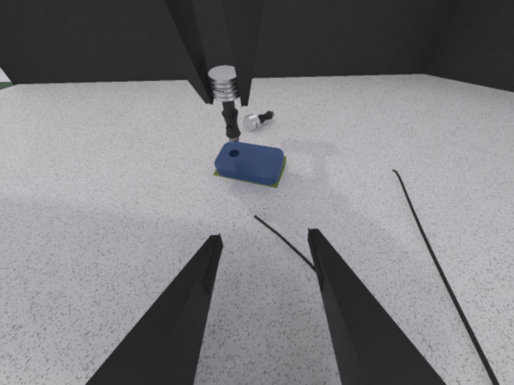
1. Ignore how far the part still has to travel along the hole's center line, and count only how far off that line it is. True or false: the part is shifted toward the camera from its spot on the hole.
True

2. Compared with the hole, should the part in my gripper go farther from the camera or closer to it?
It should go farther from the camera.

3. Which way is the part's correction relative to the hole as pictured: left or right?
Left

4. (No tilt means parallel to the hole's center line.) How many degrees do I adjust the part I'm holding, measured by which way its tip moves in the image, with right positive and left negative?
3°

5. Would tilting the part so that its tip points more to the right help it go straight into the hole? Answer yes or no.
yes

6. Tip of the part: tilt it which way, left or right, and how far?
3° to the right
